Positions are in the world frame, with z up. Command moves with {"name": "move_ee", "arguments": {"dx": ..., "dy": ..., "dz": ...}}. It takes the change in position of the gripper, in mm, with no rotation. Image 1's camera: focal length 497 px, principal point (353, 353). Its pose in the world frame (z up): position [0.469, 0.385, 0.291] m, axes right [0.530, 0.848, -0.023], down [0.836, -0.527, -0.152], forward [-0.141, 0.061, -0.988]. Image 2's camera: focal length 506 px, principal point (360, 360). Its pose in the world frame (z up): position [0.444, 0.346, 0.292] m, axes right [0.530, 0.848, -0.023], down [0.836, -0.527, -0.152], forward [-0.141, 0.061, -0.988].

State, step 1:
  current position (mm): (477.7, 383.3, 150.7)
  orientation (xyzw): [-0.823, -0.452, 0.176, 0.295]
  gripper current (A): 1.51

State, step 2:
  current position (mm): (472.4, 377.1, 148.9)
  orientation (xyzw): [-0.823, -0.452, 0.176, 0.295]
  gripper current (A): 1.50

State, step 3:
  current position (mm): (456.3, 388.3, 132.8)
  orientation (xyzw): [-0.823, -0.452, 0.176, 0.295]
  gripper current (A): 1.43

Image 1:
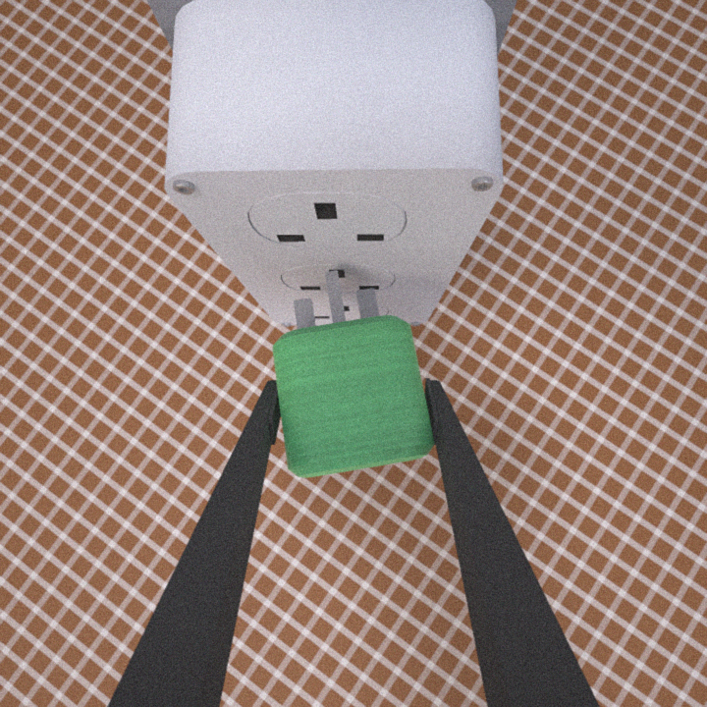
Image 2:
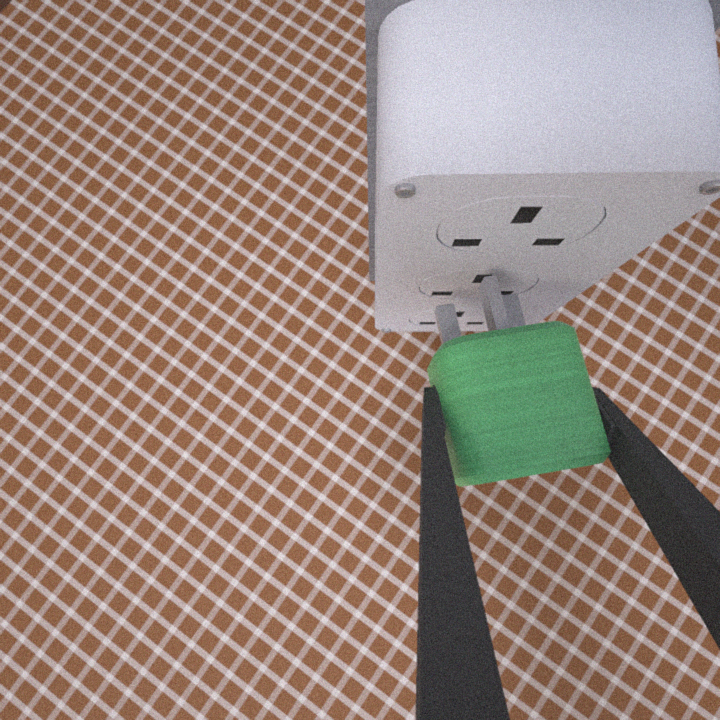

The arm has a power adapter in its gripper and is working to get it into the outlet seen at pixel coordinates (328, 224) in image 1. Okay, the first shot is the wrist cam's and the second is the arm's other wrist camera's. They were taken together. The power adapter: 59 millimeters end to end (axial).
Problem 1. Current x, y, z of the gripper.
(456.3, 388.3, 132.8)
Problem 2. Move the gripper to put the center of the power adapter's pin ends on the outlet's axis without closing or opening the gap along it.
{"name": "move_ee", "arguments": {"dx": 0.6, "dy": 1.0, "dz": 37.2}}
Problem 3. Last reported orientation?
[-0.823, -0.452, 0.176, 0.295]
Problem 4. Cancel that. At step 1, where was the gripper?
(477.7, 383.3, 150.7)
